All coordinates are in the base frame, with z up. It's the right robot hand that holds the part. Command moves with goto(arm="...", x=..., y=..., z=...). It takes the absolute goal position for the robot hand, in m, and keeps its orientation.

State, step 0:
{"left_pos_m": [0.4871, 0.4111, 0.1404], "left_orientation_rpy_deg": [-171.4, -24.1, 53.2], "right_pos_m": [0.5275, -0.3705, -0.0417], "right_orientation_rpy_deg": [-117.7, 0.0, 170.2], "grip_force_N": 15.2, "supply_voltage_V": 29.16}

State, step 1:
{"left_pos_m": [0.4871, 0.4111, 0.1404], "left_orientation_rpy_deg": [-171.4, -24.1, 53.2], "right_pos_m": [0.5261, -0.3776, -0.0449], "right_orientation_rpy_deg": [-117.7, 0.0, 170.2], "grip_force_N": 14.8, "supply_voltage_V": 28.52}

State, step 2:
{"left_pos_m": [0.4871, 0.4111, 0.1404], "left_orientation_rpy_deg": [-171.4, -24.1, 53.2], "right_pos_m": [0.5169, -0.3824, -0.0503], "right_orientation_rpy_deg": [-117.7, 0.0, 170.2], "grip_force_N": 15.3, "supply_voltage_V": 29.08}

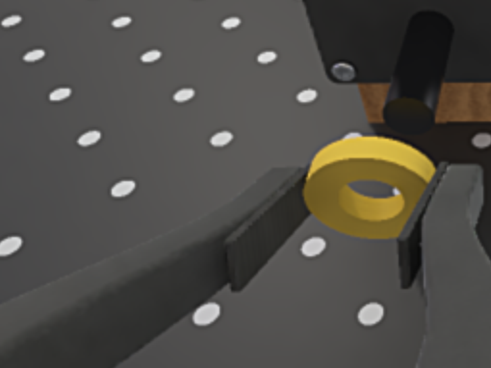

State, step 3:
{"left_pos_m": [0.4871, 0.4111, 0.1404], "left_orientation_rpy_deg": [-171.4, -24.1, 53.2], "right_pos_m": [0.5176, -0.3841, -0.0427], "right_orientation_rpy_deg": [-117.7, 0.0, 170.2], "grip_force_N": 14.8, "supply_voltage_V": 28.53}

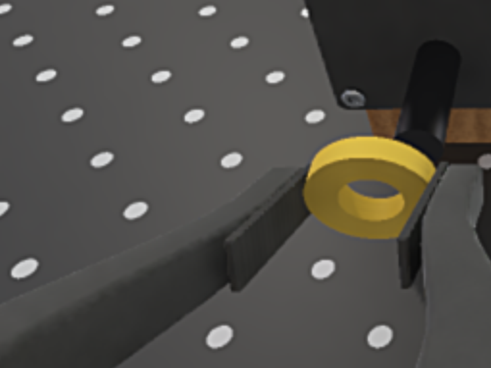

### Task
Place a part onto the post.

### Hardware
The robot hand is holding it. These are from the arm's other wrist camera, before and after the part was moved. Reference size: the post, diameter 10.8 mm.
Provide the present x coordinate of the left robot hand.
0.4871
